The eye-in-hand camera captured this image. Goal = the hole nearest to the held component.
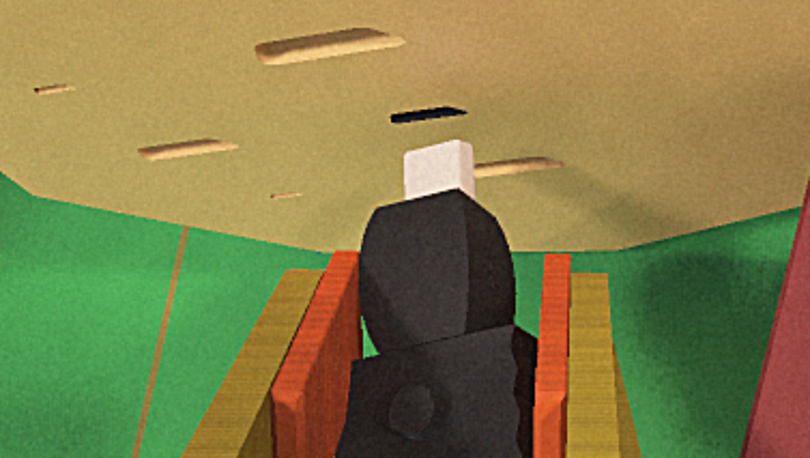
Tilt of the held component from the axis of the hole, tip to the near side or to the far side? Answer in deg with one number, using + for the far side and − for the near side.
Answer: 8

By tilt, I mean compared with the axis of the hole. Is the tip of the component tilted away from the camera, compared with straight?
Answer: Yes

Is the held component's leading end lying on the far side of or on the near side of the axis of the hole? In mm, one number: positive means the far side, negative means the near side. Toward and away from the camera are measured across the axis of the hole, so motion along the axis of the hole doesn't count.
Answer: -1.3

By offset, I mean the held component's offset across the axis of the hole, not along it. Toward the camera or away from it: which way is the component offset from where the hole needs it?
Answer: Toward

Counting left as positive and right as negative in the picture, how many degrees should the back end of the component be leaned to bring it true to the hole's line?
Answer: 4°

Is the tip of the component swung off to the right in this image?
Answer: No.
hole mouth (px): [425, 114]
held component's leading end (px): [434, 149]
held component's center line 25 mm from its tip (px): [443, 417]
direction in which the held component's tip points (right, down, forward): [-0.13, -0.87, 0.47]
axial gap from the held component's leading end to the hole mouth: 3.9 mm
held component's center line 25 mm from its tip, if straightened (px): [423, 425]
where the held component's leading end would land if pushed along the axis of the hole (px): [436, 110]
